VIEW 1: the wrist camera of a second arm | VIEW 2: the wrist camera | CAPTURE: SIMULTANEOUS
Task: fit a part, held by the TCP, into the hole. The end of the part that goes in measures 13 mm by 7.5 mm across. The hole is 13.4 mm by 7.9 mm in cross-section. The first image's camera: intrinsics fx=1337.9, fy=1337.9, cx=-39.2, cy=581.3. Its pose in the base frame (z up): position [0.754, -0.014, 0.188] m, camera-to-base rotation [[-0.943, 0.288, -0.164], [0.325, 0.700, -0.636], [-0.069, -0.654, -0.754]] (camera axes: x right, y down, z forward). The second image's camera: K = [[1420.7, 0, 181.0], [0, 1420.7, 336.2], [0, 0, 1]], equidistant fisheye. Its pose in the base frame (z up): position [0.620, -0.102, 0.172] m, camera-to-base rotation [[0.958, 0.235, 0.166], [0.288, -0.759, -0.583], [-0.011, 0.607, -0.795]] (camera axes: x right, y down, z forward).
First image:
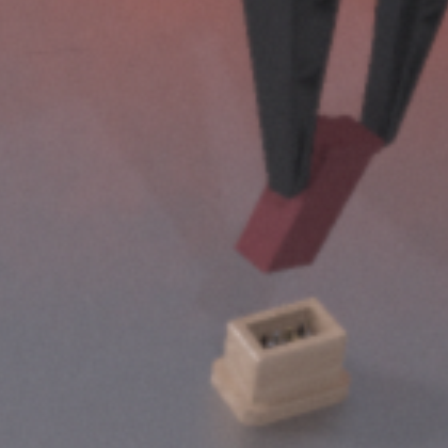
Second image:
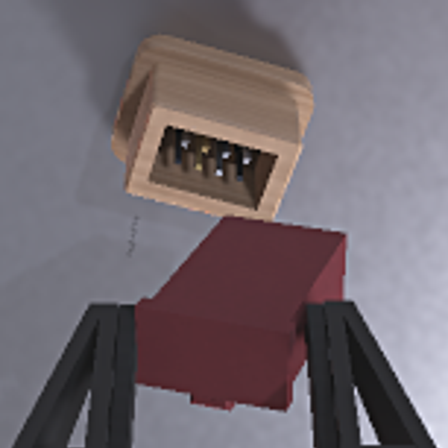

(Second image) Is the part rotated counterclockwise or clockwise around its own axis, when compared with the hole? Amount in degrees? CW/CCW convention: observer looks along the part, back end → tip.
counterclockwise, 18°
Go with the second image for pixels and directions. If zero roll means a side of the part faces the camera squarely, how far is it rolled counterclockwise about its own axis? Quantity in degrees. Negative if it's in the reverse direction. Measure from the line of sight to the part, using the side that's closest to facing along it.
30
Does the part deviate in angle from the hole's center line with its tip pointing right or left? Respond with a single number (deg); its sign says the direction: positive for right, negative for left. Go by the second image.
19
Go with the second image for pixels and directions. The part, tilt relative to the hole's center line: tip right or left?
right
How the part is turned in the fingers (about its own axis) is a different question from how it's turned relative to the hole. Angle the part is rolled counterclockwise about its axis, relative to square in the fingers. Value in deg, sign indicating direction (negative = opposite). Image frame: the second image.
-2
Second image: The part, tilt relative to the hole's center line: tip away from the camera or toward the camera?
away
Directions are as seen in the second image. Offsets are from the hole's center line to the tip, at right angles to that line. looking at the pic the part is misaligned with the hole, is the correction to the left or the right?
to the left
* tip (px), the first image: x=272, y=257
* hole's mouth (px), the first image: x=287, y=327
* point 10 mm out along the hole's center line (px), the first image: x=294, y=282
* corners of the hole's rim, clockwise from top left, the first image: x=244, y=324, x=310, y=306, x=331, y=330, x=264, y=350
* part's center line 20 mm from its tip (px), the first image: x=330, y=151
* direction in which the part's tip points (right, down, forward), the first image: [-0.30, 0.68, 0.67]
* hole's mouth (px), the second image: x=212, y=168
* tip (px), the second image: x=285, y=255
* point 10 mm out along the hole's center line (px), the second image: x=213, y=215
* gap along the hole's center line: 19.1 mm
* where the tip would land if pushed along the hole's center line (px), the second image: x=276, y=162
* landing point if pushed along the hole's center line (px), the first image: x=261, y=347
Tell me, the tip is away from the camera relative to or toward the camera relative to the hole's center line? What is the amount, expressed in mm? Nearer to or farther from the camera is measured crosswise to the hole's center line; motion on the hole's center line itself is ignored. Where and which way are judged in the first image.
toward, 6.1 mm
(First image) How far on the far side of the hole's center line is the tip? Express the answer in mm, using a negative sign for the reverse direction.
-6.1
